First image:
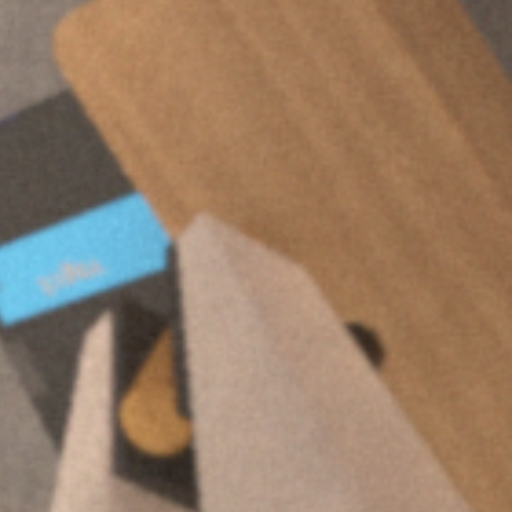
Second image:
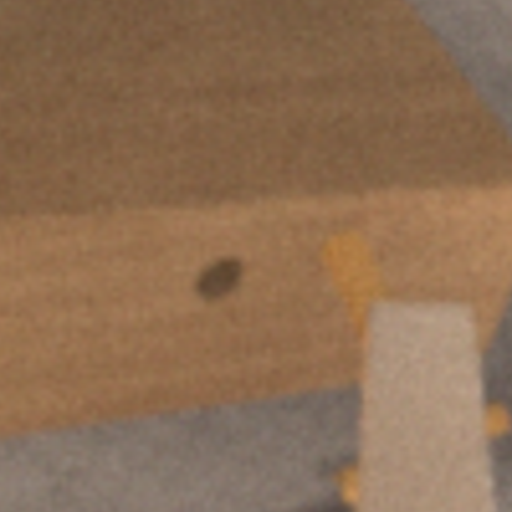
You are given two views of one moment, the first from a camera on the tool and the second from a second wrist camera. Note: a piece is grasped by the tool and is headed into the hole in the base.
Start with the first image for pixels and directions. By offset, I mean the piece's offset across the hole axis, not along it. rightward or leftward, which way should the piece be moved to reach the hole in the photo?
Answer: rightward
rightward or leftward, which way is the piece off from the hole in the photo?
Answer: leftward
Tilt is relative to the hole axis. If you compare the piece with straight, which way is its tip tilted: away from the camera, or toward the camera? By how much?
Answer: Away from the camera, 4.3 degrees
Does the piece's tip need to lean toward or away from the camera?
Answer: It needs to lean toward the camera.
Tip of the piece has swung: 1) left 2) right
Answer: 1
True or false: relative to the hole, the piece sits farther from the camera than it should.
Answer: False
